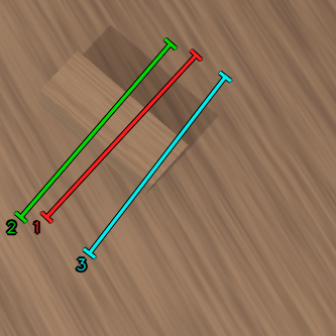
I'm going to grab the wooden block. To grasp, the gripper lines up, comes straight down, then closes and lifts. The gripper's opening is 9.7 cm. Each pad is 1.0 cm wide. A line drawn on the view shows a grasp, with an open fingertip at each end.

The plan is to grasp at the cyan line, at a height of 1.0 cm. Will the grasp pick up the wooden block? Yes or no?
Yes
